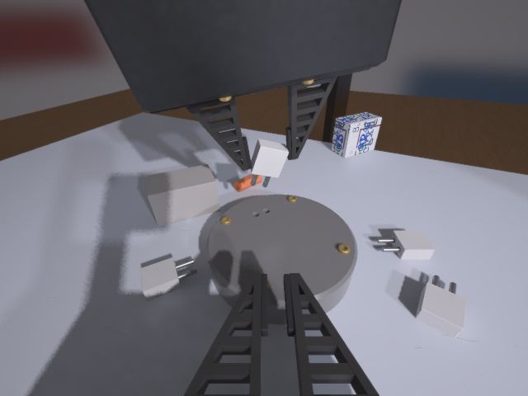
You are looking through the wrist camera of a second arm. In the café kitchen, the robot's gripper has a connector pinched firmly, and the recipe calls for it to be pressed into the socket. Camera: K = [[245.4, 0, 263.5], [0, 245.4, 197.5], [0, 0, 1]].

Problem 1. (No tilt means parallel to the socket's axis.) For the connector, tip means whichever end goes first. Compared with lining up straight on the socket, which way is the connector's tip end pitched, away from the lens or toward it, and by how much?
Away from the lens, 4°
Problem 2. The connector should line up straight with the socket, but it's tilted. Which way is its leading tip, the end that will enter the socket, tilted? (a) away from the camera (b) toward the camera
a
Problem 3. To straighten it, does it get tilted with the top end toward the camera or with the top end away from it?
Top away
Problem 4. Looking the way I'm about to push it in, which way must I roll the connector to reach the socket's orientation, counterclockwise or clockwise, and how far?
Counterclockwise, 16°.
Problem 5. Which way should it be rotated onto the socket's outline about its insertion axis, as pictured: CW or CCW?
CCW
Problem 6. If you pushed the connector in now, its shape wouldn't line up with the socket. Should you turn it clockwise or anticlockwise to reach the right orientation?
Turn it anticlockwise.
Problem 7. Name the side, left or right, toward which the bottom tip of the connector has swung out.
left
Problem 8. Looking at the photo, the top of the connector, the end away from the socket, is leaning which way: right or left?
right
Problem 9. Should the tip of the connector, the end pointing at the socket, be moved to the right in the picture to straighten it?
Yes
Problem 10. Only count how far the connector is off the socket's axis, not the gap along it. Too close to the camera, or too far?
Too far.
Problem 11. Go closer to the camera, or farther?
Closer.
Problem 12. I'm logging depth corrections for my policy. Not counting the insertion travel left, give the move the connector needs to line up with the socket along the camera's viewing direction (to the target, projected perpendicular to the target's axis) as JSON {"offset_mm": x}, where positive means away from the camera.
{"offset_mm": -1.9}
